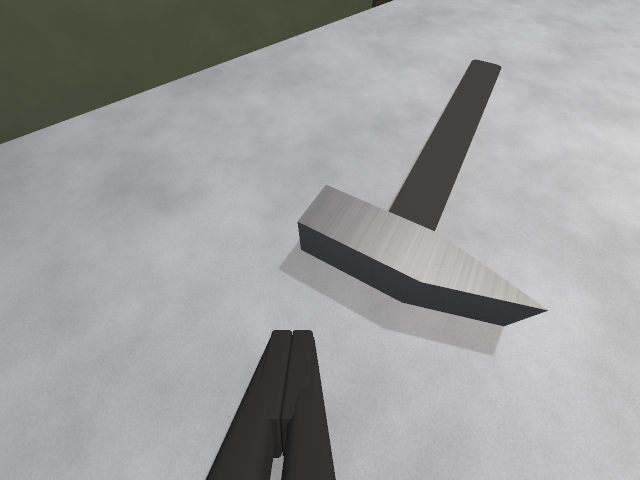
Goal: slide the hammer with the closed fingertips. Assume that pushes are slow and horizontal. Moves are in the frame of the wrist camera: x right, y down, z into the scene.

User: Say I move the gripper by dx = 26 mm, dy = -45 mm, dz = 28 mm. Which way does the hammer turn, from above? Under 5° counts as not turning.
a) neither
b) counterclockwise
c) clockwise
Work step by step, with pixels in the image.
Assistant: The push goes from (293, 346) to (349, 234).
In the image, it goes mostly up.
The center of mass is at (396, 235). Projected to the push's height, it's at (394, 239).
The push's line passes left of the center of mass.
Pushing up, left of the center of mass, turns it clockwise.
Answer: c
